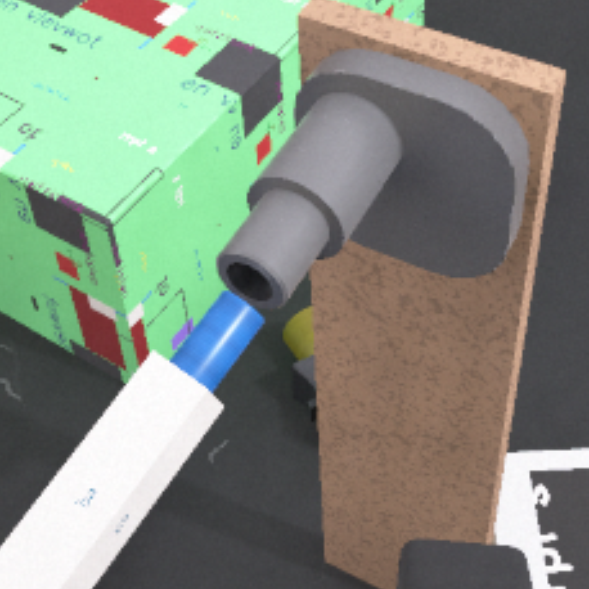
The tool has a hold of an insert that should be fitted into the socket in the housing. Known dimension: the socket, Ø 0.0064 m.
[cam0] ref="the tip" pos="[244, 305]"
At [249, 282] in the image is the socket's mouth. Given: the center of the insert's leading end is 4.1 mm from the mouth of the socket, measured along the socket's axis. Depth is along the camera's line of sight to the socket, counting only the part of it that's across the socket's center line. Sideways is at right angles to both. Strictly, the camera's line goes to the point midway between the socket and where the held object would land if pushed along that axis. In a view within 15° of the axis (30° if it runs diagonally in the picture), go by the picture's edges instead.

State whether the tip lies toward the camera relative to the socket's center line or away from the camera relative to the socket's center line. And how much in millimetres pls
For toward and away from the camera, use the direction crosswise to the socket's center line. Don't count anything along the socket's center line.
toward, 2 mm
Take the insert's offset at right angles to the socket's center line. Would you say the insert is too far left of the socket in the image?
No
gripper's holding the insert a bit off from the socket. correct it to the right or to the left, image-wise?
to the left
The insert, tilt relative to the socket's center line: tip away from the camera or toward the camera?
toward
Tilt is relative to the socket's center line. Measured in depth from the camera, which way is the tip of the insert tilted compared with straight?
Toward the camera
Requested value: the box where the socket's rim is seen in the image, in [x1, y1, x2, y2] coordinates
[226, 262, 272, 300]
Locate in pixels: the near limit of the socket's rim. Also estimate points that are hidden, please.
[257, 270]
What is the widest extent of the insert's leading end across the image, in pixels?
52 px
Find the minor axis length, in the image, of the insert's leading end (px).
8 px
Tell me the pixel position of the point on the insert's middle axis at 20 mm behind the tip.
[132, 454]
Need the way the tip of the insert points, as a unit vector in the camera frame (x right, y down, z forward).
[0.57, -0.73, 0.37]
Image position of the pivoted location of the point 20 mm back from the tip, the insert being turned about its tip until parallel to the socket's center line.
[144, 446]
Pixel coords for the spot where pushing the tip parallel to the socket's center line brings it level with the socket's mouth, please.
[261, 280]
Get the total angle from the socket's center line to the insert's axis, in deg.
21°
